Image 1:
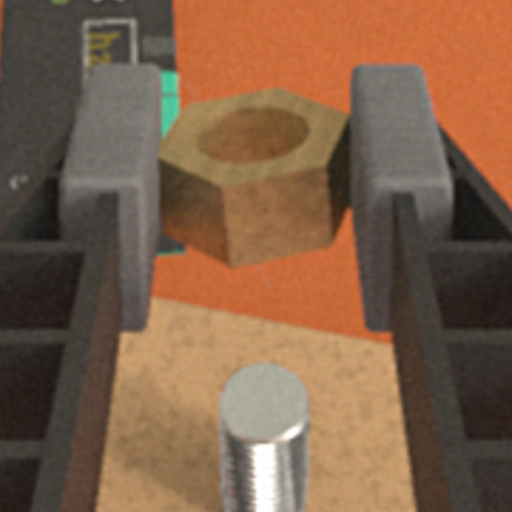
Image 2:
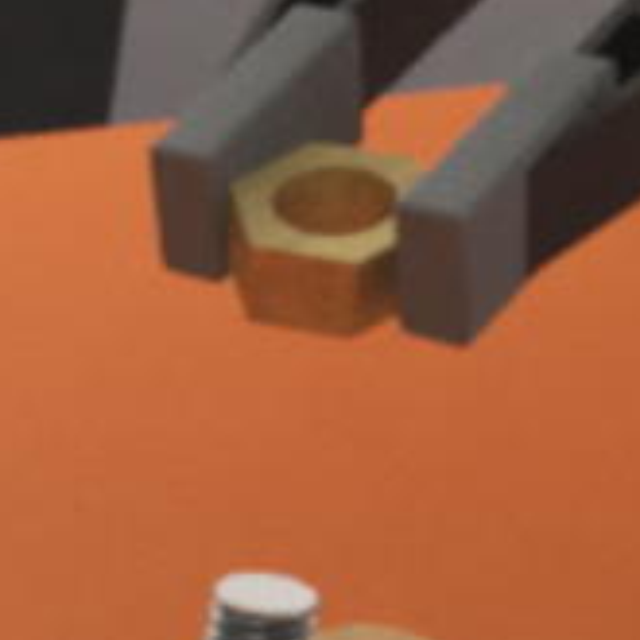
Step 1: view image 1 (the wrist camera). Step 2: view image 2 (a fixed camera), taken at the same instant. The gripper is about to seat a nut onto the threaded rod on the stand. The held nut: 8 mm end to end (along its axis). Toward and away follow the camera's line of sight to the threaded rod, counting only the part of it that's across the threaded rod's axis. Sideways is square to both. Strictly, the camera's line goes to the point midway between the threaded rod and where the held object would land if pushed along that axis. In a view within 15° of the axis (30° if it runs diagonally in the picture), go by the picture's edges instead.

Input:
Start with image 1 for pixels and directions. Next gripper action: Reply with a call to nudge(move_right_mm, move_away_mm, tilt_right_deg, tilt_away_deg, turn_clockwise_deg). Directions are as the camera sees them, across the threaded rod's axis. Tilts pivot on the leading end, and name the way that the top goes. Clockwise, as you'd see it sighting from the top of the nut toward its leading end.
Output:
nudge(0.5, -0.6, 5, -21, 0)
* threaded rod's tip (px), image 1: (264, 400)
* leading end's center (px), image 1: (260, 215)
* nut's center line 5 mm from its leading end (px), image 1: (255, 167)
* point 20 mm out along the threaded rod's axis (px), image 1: (265, 289)
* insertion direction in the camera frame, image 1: [0.00, 0.73, 0.68]
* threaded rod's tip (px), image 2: (266, 592)
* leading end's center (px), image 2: (328, 280)
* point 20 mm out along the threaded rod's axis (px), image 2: (304, 393)
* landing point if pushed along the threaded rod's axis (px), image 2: (268, 595)
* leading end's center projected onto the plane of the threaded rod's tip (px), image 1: (259, 395)

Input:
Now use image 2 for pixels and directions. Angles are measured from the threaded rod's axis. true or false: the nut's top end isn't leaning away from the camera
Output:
true
